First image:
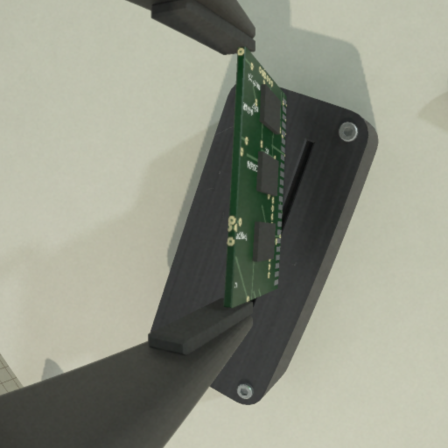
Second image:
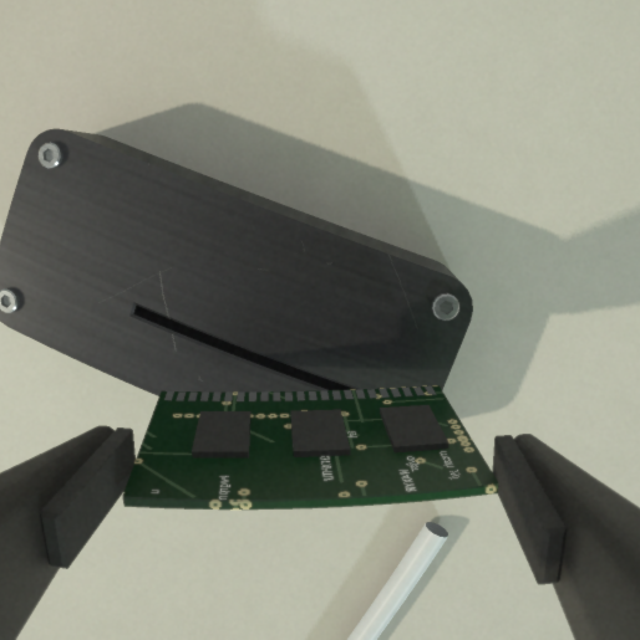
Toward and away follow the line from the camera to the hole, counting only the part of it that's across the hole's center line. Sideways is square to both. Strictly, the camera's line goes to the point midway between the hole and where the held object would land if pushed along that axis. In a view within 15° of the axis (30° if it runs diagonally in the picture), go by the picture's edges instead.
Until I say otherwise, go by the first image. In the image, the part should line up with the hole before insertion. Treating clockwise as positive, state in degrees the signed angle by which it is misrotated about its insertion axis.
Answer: -20°

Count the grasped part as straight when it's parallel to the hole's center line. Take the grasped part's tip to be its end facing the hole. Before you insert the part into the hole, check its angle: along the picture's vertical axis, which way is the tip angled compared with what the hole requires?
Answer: Down

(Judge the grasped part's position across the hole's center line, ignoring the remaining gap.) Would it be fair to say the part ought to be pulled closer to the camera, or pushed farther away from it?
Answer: pushed

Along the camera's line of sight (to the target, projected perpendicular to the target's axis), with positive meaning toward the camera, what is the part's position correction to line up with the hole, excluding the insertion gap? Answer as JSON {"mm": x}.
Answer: {"mm": -5.5}

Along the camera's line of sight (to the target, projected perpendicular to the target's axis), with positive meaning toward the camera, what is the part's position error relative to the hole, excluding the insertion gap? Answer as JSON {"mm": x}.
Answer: {"mm": 5.5}

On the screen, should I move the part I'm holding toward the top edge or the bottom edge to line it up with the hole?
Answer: bottom

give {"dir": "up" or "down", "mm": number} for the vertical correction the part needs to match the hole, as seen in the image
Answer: {"dir": "down", "mm": 8.8}

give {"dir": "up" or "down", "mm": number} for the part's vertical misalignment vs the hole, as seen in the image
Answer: {"dir": "up", "mm": 8.8}

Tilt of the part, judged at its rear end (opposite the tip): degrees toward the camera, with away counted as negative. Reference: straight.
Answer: 7°
